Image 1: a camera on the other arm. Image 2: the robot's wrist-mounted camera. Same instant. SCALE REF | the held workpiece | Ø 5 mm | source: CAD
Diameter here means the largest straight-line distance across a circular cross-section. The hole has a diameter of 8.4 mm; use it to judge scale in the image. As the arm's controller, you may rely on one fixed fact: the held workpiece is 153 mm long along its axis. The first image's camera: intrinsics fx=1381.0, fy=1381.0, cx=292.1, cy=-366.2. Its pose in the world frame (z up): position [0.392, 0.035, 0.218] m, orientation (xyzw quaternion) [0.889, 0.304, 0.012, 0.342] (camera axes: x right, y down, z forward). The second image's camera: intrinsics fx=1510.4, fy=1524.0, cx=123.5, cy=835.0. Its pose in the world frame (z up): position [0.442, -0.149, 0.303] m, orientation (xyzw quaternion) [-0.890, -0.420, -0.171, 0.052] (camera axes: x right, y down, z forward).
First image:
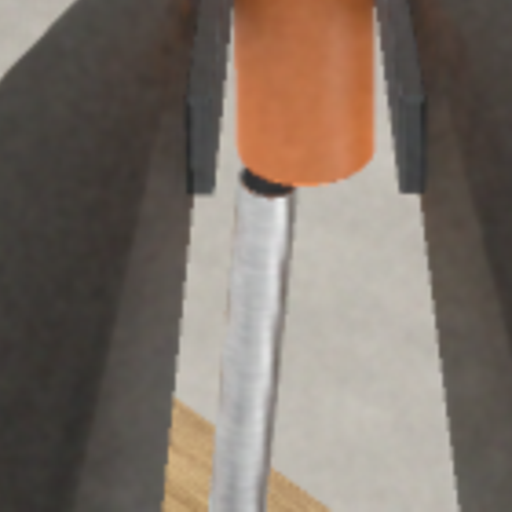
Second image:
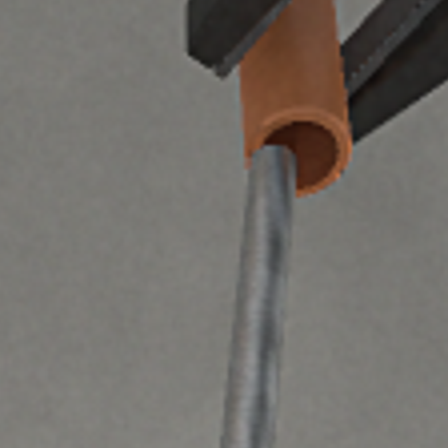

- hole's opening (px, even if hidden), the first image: (306, 150)
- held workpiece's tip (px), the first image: (268, 178)
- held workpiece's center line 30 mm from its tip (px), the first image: (239, 484)
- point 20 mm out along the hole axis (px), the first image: (308, 375)
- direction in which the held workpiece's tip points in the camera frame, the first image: [0.09, -0.97, -0.24]
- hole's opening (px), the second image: (298, 156)
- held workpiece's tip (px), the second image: (273, 165)
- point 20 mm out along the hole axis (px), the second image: (312, 298)
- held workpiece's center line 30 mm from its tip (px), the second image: (252, 390)
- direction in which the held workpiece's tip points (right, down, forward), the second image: [0.11, -0.89, 0.45]
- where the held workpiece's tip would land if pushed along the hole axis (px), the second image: (271, 146)
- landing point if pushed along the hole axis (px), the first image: (268, 145)
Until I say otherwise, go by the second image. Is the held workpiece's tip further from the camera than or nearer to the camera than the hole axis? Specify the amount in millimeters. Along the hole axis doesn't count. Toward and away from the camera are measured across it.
nearer, 1.7 mm
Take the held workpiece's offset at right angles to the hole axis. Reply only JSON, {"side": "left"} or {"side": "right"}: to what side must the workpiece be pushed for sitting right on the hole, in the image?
{"side": "right"}
